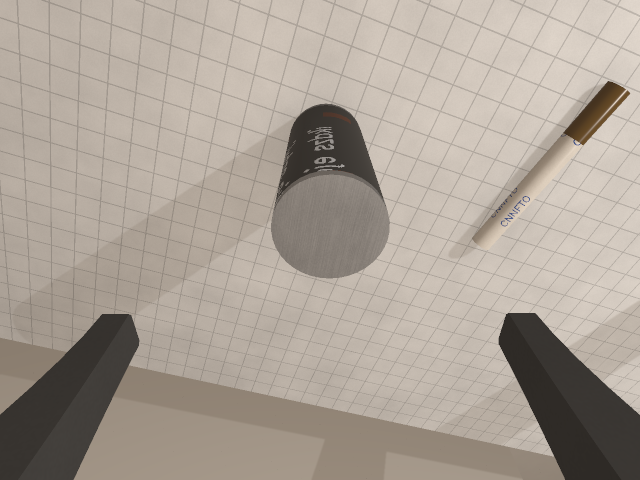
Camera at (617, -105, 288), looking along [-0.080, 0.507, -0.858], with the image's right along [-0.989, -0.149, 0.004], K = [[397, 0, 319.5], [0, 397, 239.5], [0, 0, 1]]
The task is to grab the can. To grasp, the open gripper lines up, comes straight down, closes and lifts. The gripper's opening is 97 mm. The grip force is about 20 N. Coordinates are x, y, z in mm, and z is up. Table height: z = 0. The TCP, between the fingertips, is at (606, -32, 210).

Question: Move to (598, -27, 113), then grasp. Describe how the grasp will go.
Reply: It's held firmly, and lifts cleanly.
